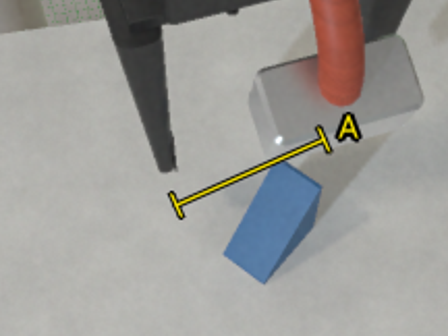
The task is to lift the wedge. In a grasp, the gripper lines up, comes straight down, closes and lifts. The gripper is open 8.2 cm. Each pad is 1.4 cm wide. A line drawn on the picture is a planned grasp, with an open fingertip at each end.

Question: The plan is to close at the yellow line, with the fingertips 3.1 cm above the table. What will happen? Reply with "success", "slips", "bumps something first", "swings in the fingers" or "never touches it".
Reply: slips
